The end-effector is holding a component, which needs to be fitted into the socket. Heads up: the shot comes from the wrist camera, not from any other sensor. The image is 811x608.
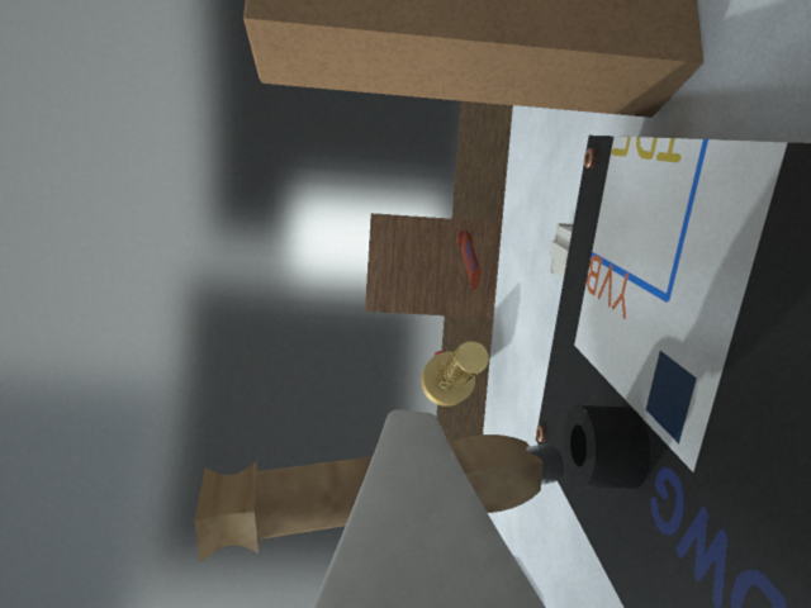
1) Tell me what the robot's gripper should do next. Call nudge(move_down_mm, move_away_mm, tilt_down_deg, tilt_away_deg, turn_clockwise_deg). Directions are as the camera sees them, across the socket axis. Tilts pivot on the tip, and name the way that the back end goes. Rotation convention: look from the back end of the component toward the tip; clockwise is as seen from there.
nudge(-3.5, -2.5, -9, 6, 0)
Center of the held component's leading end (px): (556, 462)
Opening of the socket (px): (578, 445)
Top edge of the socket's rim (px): (577, 424)
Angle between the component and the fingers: 76.8°
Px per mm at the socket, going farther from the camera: 2.0
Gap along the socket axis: 3.7 mm
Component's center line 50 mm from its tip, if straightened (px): (307, 454)
